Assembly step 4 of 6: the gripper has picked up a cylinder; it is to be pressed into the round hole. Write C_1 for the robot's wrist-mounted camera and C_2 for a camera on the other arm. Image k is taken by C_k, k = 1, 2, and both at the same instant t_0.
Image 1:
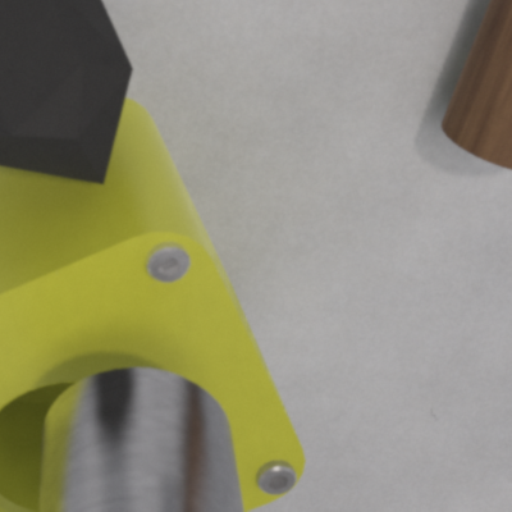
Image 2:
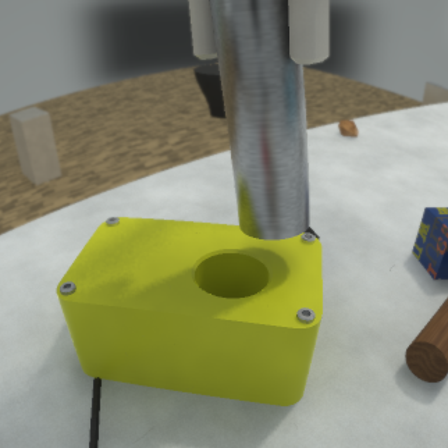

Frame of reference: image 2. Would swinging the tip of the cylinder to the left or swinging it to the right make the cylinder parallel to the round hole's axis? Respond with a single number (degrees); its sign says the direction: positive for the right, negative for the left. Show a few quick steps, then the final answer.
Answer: Tip at (274, 222)
50 mm back along its center line: (262, 80)
If it were straight, that would be at (283, 82)
The difference has a component of 21.3 px to the left
At about 3.35 px/mm, that's 21.3 / 3.35 = 6.4 mm
Its back end leans asin(6.4 / 50) = 7° that way, so its tip points to the right
Answer: -7
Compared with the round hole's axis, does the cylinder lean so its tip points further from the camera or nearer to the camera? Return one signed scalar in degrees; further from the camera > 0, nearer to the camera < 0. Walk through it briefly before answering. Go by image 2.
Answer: Tip at (274, 222)
50 mm back along its center line: (262, 80)
If it were straight, that would be at (283, 82)
The difference has a component of 2.3 px further from the camera
At about 0.66 px/mm, that's 2.3 / 0.66 = 3.5 mm
Its back end leans asin(3.5 / 50) = 4° that way, so its tip points nearer to the camera
Answer: -4
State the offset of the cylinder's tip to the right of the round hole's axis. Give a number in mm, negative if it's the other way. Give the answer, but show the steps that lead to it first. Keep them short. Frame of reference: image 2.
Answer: Tip at (274, 222), round hole at (232, 271)
Gap along the axis ≈ 14.6 mm
Pushed straight in, it lands at (271, 256)
Its miss has a component of 38.8 px to the right
Scale that way ≈ 2.77 px/mm
Offset = 38.8 / 2.77 = 14.0 mm
Answer: +14.0
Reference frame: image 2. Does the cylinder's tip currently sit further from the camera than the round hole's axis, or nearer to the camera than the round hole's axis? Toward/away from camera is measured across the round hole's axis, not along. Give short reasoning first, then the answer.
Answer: Image 2: tip at (274, 222), round hole at (232, 271)
Image 1: tip at (136, 440), round hole at (67, 455)
Let g be the gap along the axis, d the offset away from image 2's camera, and s the offset to the right in image 2
s ≈ 14.0 mm
In image 2 it looks 17.7 mm out along the axis: 0.8 g + 0.6 d - 0.03 s = 17.7
In image 1 it looks -0.4 mm out along the axis: 0.7 g - 0.67 d - 0.25 s = -0.4
Solving: g = 14.6 mm, d = 10.7 mm
Answer: further
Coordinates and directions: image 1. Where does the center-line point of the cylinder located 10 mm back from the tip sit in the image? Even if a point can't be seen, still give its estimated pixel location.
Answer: (139, 497)
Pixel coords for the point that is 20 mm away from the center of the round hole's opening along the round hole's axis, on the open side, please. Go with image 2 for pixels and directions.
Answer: (233, 223)
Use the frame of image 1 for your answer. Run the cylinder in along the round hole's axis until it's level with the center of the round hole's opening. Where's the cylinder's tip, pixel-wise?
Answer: (117, 368)
